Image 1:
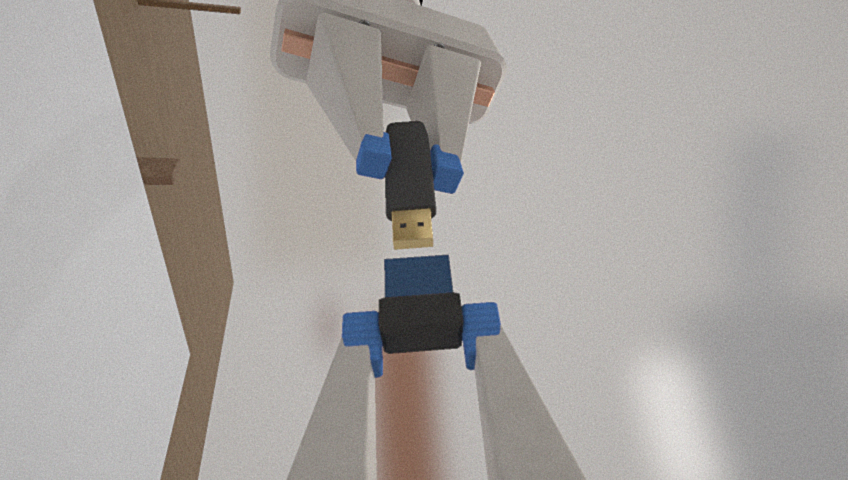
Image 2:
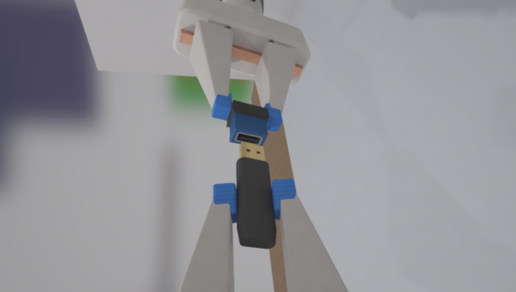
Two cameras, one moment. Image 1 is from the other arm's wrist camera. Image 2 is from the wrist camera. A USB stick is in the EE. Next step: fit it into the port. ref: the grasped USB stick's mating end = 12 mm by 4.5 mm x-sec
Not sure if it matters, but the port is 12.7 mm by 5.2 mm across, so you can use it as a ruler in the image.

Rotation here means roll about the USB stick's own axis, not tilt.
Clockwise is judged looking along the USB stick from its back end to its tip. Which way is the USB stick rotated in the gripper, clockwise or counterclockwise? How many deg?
22° clockwise
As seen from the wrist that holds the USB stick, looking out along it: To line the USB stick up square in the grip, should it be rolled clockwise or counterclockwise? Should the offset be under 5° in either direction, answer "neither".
counterclockwise
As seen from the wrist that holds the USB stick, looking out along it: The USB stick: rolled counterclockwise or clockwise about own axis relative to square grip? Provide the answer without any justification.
clockwise
